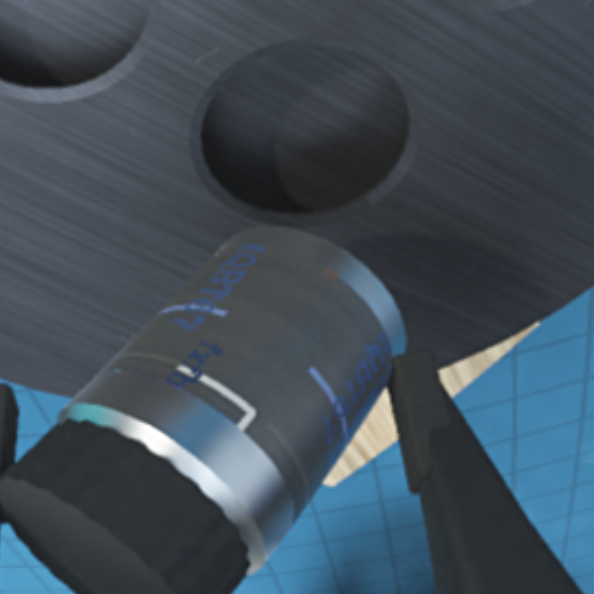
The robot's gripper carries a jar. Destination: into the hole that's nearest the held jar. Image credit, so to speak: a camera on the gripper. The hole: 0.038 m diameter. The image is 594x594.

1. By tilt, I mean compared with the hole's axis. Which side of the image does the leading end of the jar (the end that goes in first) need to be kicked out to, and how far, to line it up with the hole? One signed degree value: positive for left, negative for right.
33°
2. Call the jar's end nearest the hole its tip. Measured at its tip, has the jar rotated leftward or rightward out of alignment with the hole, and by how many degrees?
Rightward, 33°
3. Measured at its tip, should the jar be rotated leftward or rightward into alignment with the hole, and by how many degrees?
Leftward, 33°
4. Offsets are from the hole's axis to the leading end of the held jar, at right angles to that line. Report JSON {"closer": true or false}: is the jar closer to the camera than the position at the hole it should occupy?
{"closer": false}
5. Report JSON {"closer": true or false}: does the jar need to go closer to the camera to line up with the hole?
{"closer": true}
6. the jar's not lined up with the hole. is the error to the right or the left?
to the left
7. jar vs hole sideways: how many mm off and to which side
2.7 mm, left
